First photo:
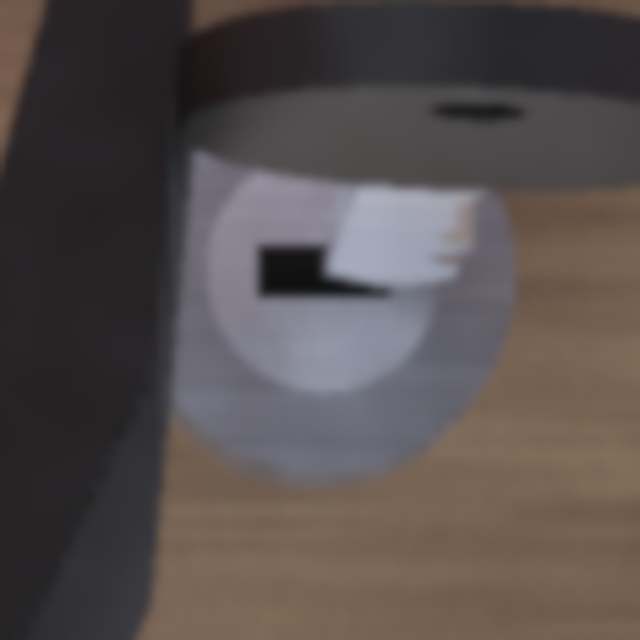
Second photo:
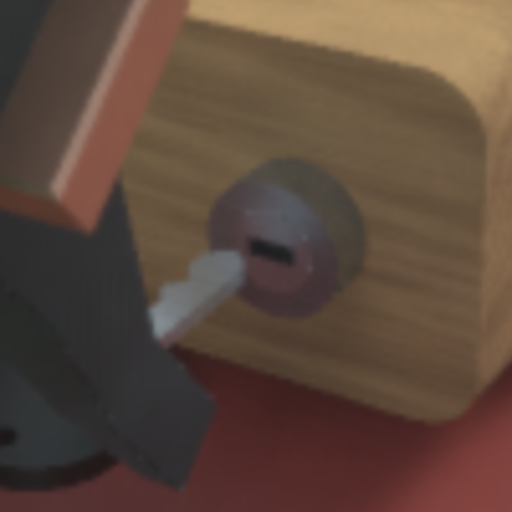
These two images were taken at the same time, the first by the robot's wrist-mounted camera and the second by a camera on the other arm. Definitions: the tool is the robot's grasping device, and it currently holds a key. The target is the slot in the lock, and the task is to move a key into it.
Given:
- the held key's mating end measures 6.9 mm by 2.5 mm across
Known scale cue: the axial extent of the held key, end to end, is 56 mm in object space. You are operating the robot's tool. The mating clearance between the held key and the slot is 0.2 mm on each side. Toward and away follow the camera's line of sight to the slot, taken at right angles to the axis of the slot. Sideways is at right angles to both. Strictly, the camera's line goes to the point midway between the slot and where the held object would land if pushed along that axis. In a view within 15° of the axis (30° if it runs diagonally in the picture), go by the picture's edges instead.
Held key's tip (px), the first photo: [387, 260]
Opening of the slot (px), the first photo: [323, 270]
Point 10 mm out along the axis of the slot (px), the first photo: [333, 242]
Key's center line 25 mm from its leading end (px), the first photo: [425, 180]
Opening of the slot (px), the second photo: [271, 251]
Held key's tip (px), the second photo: [234, 259]
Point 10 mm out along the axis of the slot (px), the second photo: [232, 283]
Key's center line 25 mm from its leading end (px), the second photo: [130, 343]
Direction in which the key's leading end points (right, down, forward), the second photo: [0.55, -0.44, 0.72]
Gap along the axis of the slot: 4.6 mm
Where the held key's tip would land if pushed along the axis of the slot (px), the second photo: [251, 244]
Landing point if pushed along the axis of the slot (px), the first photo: [381, 272]
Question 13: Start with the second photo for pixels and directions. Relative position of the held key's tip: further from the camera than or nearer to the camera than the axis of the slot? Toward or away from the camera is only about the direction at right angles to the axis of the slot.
Further
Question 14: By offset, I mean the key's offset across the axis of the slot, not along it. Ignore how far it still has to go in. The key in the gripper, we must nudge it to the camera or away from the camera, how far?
To the camera, 2.1 mm.
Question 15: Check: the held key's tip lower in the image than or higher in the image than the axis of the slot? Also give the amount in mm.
2.4 mm higher
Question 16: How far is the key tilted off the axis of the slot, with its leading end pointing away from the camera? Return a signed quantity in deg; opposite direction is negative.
0
